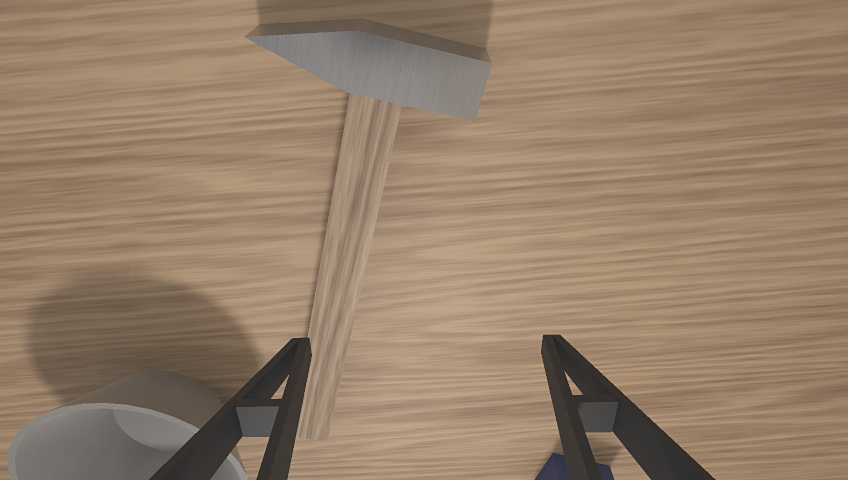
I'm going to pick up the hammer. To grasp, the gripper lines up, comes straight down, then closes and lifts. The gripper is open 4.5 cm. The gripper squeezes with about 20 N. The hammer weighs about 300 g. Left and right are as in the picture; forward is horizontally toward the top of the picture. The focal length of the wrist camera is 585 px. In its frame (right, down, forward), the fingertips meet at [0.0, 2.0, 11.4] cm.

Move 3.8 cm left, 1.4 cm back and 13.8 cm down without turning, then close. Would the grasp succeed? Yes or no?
No

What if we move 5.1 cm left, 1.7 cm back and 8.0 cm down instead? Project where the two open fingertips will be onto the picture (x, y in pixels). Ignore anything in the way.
[198, 223] and [336, 221]

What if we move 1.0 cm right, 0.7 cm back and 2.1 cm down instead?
[371, 307] and [564, 304]

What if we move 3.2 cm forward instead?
[291, 198] and [561, 195]

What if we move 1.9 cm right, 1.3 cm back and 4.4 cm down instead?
[413, 274] and [579, 272]

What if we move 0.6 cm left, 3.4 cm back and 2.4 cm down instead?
[316, 385] and [489, 382]

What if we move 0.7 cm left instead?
[274, 346] and [505, 343]
